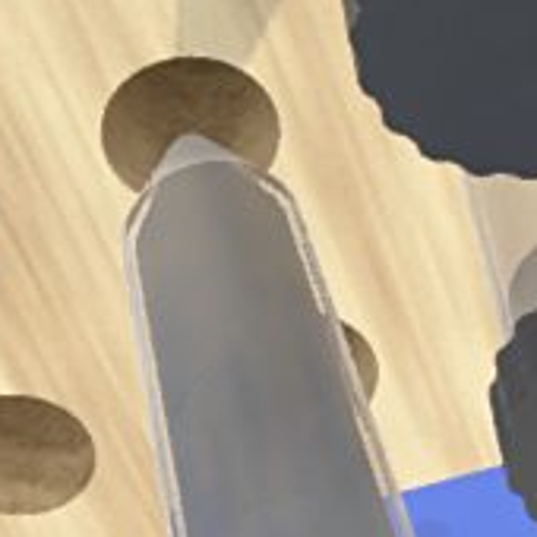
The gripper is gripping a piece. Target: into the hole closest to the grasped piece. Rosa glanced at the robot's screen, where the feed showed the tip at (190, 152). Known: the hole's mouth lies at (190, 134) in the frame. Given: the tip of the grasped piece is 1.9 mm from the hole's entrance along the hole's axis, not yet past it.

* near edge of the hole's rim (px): (190, 56)
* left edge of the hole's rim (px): (100, 134)
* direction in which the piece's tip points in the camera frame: [-0.14, -0.45, 0.89]
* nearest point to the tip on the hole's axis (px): (190, 143)
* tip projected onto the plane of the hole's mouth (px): (190, 143)

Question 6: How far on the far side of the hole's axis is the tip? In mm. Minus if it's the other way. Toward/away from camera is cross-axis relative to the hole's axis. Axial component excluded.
1

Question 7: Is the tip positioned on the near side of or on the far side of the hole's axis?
far side

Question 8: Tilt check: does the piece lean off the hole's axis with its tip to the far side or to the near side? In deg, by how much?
1° to the far side

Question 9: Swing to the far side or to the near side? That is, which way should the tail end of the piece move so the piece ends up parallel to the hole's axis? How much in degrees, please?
1° to the far side

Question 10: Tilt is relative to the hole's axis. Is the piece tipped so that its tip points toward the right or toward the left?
Its tip points toward the left.
